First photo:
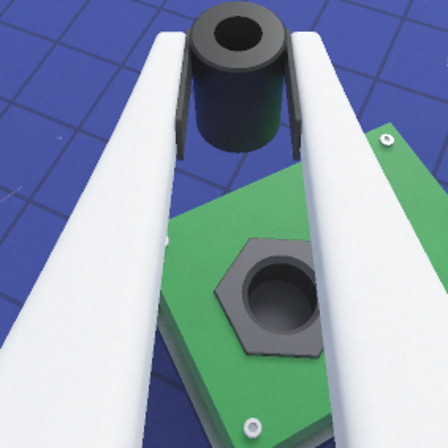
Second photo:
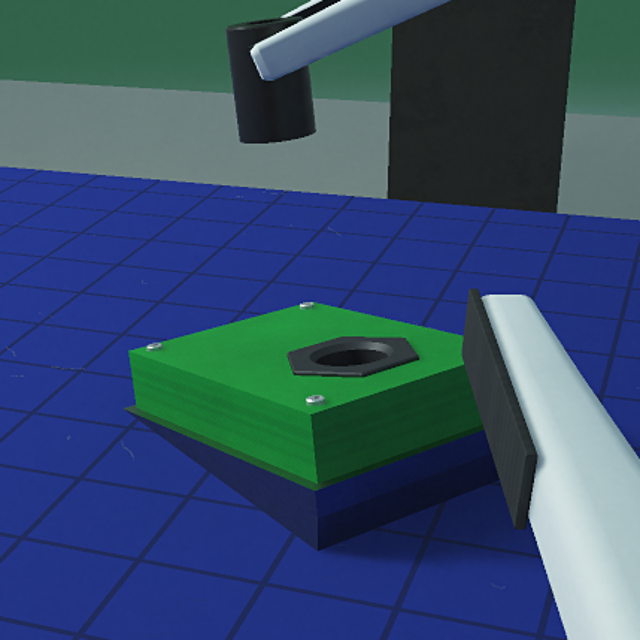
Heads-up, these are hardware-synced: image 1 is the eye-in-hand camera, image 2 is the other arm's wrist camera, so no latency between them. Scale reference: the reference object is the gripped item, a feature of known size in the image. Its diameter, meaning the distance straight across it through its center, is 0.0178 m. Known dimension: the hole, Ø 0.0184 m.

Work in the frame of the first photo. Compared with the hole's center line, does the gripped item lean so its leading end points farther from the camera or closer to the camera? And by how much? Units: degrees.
Closer, 1 deg

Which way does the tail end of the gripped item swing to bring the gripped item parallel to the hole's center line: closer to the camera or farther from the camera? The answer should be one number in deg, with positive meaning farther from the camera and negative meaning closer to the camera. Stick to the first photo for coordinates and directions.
-1

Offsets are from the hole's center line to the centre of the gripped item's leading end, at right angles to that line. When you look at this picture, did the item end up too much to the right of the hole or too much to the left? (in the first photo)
left

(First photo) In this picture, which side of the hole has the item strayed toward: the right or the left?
It has strayed toward the left.

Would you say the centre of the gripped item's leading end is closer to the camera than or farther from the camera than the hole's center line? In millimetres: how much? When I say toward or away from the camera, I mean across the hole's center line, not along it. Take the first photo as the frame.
Farther, 12.3 mm

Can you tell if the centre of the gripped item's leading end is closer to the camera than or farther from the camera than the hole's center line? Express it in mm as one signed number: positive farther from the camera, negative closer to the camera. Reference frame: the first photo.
12.3

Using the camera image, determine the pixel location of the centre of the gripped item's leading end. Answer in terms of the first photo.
[238, 117]

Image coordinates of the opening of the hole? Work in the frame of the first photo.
[282, 293]

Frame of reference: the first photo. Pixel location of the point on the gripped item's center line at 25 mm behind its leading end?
[238, 35]

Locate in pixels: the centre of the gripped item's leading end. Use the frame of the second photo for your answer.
[277, 136]

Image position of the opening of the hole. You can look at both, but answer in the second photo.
[351, 353]

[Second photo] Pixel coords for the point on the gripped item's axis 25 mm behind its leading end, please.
[264, 23]

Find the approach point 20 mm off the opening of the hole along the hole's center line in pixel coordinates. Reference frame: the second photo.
[344, 277]

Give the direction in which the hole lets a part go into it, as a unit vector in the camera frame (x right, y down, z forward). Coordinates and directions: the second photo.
[0.11, 0.95, 0.30]

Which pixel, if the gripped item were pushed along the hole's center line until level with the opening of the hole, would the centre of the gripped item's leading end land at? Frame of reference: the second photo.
[302, 376]

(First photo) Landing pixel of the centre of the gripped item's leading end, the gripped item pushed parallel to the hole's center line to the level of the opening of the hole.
[229, 241]

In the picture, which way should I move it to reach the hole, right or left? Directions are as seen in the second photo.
right
